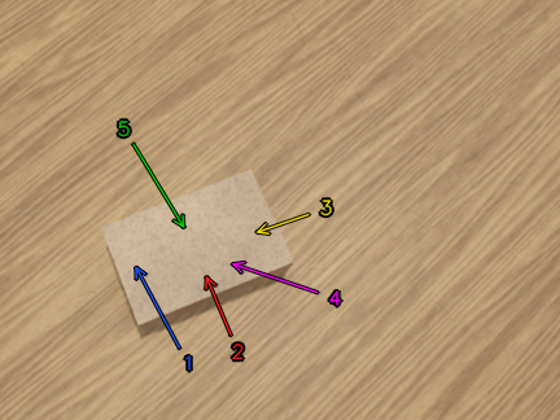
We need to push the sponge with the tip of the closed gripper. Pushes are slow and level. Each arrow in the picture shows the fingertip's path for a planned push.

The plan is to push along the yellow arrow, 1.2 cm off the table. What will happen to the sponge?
It slides along with almost no turn.
